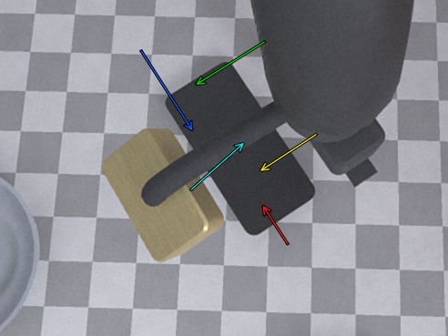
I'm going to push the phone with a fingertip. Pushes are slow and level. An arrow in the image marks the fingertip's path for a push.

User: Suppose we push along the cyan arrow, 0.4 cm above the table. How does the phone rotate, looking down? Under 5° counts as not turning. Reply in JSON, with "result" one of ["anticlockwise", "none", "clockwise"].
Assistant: {"result": "none"}
